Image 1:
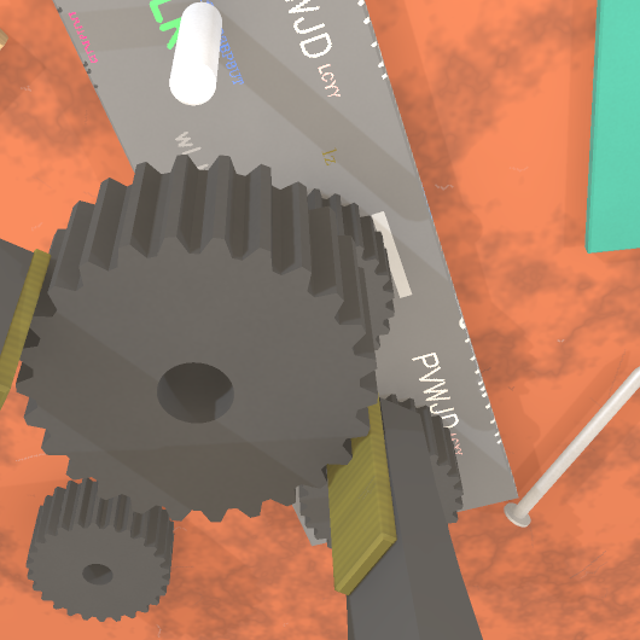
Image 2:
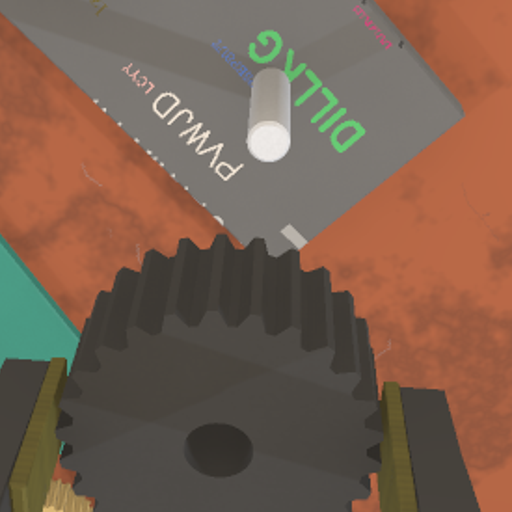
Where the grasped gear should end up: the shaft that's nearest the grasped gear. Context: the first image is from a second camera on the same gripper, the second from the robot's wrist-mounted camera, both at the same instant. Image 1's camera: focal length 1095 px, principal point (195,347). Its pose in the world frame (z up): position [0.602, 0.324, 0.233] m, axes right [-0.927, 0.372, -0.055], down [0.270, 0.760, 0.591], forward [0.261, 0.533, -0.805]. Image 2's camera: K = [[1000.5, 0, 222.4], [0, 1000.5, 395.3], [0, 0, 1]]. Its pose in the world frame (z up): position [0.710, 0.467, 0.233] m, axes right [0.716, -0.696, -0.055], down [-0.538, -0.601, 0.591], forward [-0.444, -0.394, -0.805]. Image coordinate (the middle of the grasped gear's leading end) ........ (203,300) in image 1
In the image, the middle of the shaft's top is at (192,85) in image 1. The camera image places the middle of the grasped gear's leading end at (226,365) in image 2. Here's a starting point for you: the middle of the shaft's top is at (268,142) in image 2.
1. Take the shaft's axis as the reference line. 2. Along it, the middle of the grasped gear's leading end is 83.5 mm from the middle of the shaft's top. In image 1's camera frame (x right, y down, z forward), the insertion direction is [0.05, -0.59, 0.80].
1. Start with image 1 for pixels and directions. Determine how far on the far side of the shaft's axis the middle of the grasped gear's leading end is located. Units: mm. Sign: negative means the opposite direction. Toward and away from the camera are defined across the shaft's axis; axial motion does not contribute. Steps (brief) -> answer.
Image 1: leading end at (203,300), shaft at (192,85)
Image 2: leading end at (226,365), shaft at (268,142)
Let g be the gap along the axis, d the offset away from image 1's camera, and s the offset to the right in image 1
s ≈ 6.2 mm
In image 1 it looks 30.3 mm out along the axis: 0.39 g + 0.92 d - 0.03 s = 30.3
In image 2 it looks 35.2 mm out along the axis: 0.38 g - 0.88 d + 0.28 s = 35.2
Solving: g = 83.2 mm, d = -2.1 mm
Answer: -2.1
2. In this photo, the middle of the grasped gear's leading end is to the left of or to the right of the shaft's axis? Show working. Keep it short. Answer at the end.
Leading end at (203,300), shaft at (192,85)
Gap along the axis ≈ 83.5 mm
Pushed straight on, it lands at (223,77)
Its miss has a component of 29.5 px to the right
Scale that way ≈ 4.79 px/mm
Offset = 29.5 / 4.79 = 6.2 mm
Answer: Right
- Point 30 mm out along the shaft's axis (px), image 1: (183,148)
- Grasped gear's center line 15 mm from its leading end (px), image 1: (198,362)
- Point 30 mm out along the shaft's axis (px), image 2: (265,200)
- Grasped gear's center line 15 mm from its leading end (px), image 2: (221,422)
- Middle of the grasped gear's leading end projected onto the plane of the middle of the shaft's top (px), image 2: (245,159)
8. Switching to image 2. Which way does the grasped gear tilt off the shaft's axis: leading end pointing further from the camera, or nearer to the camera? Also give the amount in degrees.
0 degrees
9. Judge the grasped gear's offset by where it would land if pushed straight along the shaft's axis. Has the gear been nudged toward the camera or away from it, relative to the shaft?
Away from it
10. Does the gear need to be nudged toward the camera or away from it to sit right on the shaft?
Toward it
